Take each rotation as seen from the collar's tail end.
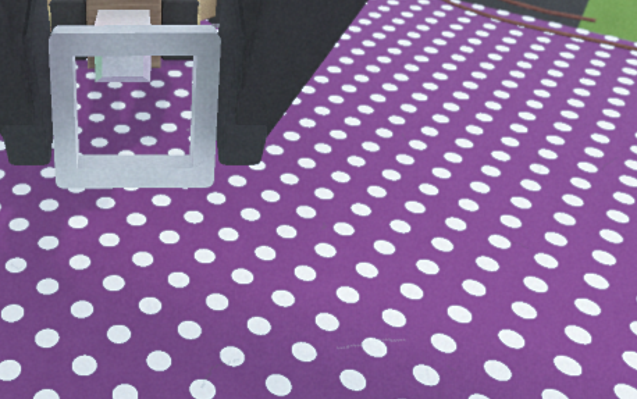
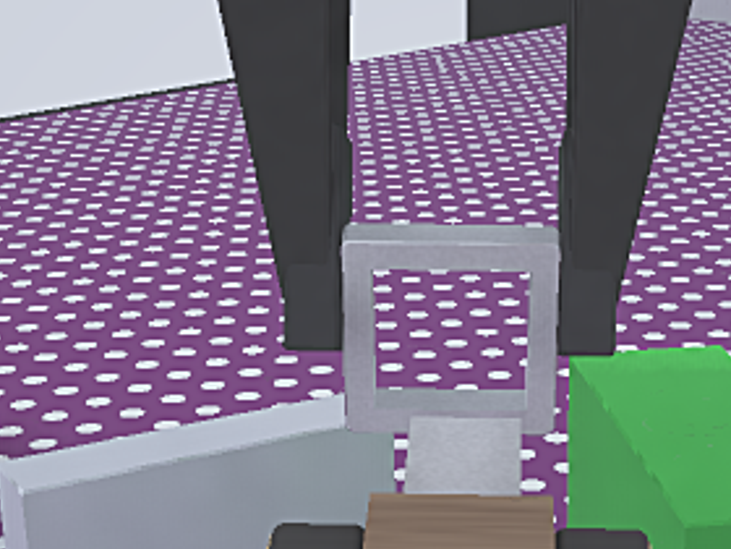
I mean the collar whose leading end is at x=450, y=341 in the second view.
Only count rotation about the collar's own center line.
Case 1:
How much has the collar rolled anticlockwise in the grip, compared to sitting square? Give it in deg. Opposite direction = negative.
0

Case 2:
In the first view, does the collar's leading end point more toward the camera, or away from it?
Away

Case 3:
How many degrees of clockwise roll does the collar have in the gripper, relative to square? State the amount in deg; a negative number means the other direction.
0
